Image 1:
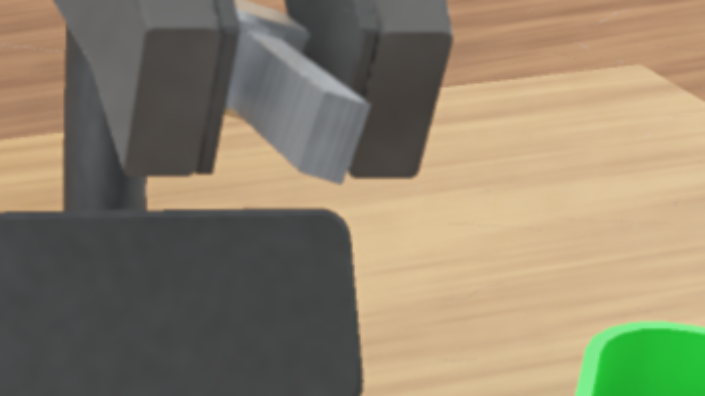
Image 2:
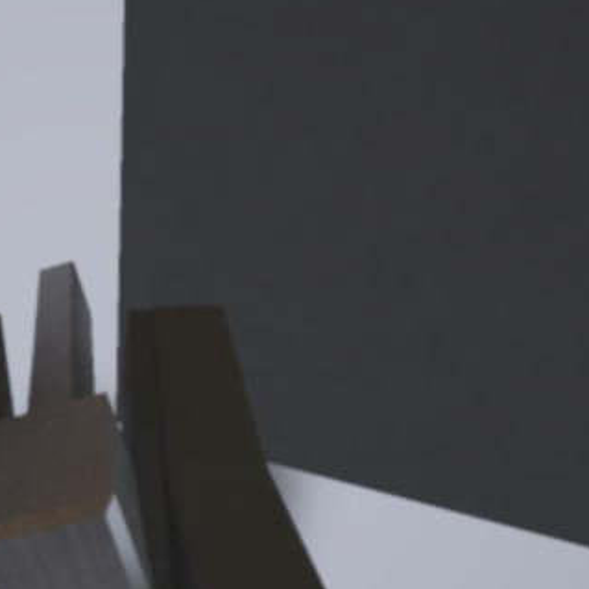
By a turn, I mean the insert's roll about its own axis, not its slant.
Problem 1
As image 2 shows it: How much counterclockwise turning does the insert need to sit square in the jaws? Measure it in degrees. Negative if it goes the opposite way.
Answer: -16

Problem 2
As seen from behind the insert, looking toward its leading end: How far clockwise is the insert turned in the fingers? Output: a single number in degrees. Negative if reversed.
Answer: -16

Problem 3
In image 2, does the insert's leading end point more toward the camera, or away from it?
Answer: Away
